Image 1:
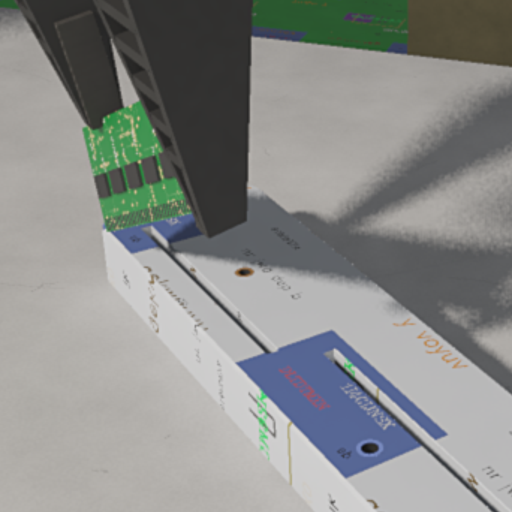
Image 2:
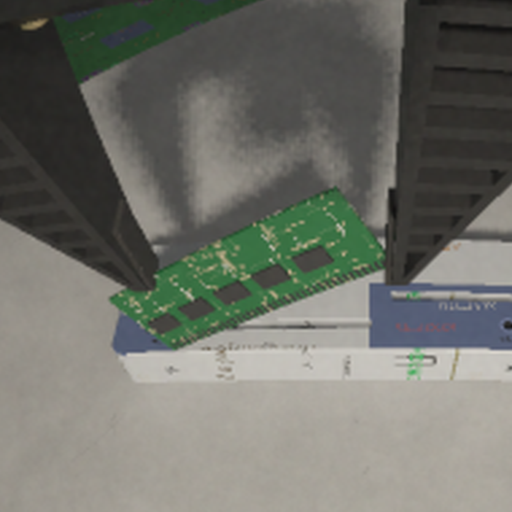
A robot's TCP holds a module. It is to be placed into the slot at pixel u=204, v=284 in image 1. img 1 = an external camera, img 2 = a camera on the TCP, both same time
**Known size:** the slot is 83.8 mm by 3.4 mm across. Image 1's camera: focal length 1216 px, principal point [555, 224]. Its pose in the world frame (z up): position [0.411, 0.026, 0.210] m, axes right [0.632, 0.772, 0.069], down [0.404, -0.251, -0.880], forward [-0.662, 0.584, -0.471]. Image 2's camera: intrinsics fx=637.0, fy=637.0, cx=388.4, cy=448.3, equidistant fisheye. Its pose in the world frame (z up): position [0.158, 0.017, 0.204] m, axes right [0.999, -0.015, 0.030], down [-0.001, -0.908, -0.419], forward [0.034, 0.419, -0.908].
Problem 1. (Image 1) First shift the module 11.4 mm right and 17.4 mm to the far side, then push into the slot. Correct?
Not yet. Tilt the module's rear end 7.9 deg right and 27.9 deg to the near side, pivoting on its bottom. Then make that move, and push it straight in.
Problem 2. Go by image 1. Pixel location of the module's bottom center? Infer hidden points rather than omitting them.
[155, 221]
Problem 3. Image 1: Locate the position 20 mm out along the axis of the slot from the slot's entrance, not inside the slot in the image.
[199, 224]
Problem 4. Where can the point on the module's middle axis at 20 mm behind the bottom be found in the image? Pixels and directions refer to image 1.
[138, 148]
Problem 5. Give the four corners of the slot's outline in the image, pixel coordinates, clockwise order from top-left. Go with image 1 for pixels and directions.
[141, 228], [151, 225], [277, 349], [266, 353]
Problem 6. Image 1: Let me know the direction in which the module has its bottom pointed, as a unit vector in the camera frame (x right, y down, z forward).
[0.21, 0.98, 0.07]
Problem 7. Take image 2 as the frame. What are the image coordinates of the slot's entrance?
[254, 324]
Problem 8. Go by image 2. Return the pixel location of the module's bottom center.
[272, 309]
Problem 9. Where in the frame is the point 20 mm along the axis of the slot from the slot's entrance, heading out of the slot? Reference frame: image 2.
[245, 289]
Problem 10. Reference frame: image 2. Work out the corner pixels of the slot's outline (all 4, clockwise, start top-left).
[146, 324], [370, 319], [370, 327], [144, 332]
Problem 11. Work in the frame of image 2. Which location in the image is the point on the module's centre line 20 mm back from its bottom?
[232, 270]
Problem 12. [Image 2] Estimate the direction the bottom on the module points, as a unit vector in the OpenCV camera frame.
[0.46, 0.41, 0.79]
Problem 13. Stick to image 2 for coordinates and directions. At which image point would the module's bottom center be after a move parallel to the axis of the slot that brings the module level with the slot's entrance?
[284, 364]
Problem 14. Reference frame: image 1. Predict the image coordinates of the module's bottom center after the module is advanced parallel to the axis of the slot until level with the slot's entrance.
[165, 320]
